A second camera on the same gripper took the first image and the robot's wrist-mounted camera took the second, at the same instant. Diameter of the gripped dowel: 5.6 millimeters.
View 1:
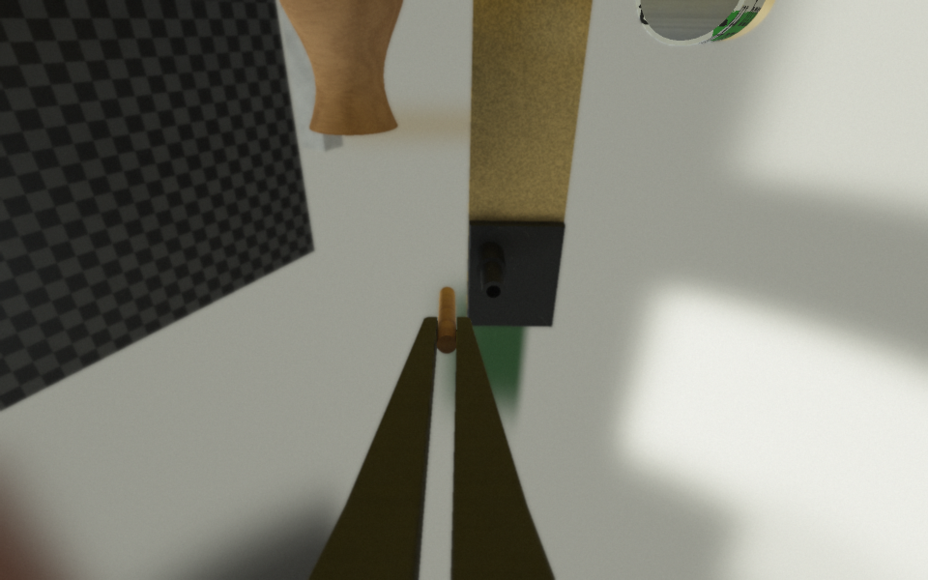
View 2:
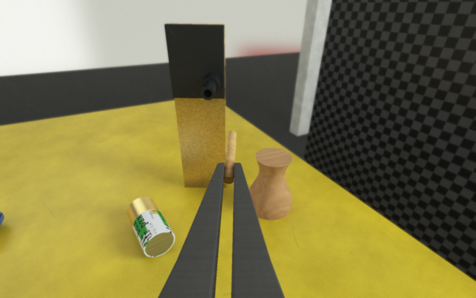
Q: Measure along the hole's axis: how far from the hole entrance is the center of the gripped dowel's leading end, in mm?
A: 32 mm
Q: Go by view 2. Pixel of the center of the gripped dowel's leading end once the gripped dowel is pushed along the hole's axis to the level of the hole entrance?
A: (233, 115)
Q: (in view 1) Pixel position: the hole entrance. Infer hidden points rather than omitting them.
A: (493, 291)
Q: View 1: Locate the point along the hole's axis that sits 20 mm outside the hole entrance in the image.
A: (496, 316)
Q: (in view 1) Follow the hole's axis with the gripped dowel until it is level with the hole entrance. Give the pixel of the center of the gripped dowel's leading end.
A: (449, 255)
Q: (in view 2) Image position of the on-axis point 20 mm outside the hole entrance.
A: (204, 102)
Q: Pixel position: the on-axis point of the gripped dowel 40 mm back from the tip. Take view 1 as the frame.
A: (446, 342)
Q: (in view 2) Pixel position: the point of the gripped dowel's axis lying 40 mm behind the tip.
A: (228, 178)
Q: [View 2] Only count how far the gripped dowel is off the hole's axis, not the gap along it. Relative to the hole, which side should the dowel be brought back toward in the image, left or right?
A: Left
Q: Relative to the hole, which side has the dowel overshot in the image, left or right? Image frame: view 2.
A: Right
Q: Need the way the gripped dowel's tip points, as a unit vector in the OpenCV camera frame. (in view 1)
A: [-0.03, -0.33, 0.94]
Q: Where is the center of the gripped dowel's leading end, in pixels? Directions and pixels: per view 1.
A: (447, 294)
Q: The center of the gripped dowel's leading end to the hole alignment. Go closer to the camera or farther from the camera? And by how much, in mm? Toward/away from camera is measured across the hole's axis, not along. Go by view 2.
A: Closer, 14 mm
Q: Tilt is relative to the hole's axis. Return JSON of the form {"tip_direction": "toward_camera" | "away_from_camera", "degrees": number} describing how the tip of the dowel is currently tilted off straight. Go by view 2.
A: {"tip_direction": "toward_camera", "degrees": 11}
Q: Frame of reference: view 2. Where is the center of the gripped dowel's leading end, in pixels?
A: (232, 133)
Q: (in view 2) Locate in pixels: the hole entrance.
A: (207, 93)
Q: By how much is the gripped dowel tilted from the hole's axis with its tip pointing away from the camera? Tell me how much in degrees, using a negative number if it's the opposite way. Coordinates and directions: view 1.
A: 11
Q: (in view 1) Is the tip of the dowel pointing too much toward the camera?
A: No
